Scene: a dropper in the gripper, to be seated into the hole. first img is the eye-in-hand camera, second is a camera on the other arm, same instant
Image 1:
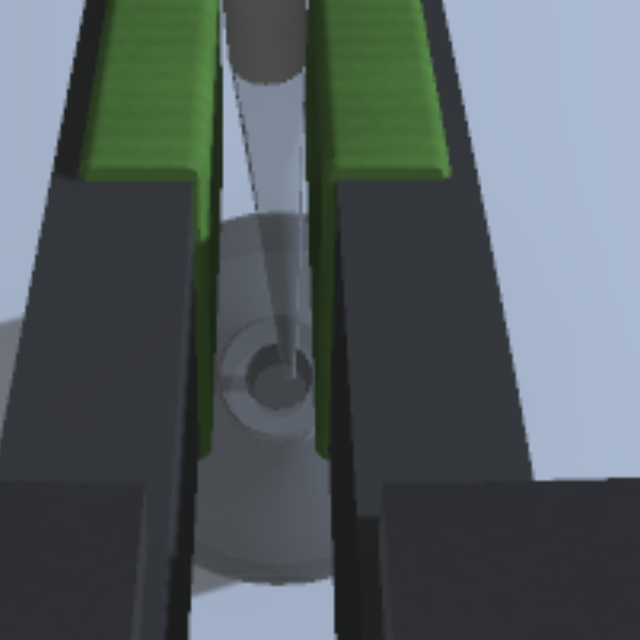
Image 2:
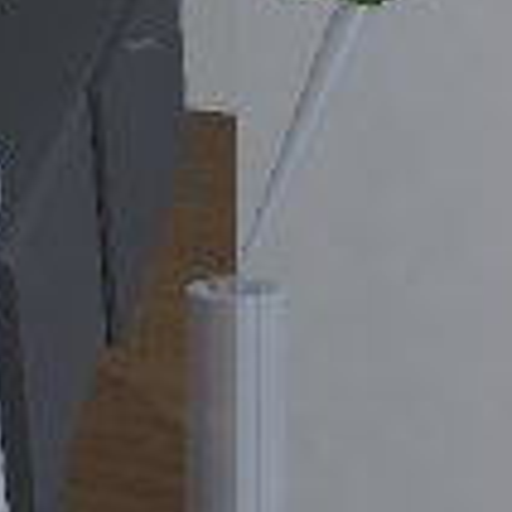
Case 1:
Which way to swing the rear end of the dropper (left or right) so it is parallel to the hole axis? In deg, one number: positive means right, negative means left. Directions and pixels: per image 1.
+2

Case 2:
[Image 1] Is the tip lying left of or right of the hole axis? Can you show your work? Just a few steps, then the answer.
Tip at (289, 375), hole at (278, 376)
Gap along the axis ≈ 1.6 mm
Pushed straight in, it lands at (289, 375)
Its miss has a component of 10.9 px right
Scale that way ≈ 8.81 px/mm
Offset = 10.9 / 8.81 = 1.2 mm
=> right

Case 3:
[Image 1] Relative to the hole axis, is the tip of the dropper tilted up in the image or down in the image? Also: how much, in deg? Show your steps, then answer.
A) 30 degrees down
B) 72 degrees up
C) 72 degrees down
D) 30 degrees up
Tip at (289, 375)
50 mm back along its center line: (269, 78)
If it were straight, that would be at (292, 350)
The difference has a component of 283.5 px up in the image
At about 11.34 px/mm, that's 283.5 / 11.34 = 25.0 mm
Its rear end leans asin(25.0 / 50) = 30° that way, so its tip points down in the image
=> A
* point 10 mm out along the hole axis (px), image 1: (278, 372)
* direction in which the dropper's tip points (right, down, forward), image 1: [0.10, 0.69, 0.72]
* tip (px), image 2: (238, 278)
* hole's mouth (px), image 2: (233, 287)
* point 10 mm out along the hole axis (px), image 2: (233, 220)
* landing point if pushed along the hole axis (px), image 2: (238, 288)

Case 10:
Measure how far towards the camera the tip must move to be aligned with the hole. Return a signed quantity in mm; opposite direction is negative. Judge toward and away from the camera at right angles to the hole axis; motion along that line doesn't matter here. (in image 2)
-1.0

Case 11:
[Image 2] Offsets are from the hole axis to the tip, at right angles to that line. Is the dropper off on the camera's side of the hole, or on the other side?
the camera's side
